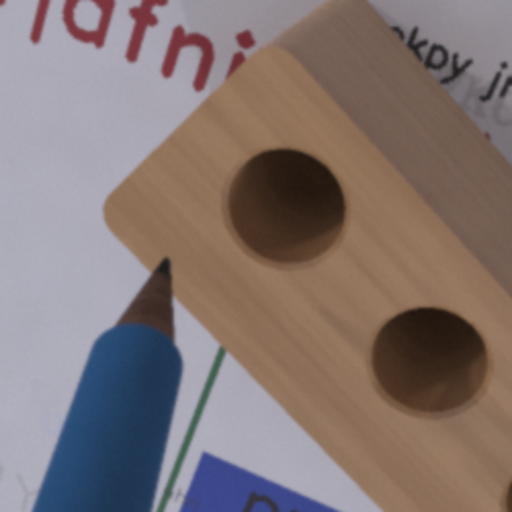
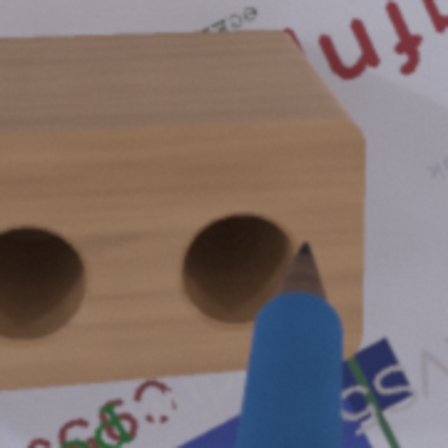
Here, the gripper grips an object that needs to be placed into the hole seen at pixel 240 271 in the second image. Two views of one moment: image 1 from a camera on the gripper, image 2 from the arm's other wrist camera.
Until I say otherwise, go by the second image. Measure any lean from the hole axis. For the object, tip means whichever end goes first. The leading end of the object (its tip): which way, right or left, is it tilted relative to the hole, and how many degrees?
Right, 12.1°

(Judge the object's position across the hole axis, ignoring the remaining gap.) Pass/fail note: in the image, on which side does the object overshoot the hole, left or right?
Right

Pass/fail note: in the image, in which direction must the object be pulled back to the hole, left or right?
Left

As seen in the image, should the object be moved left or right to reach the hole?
Left

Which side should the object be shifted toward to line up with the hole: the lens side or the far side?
the far side

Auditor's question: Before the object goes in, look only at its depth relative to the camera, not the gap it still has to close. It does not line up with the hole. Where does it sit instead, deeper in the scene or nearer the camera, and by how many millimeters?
Nearer the camera, 7.4 mm
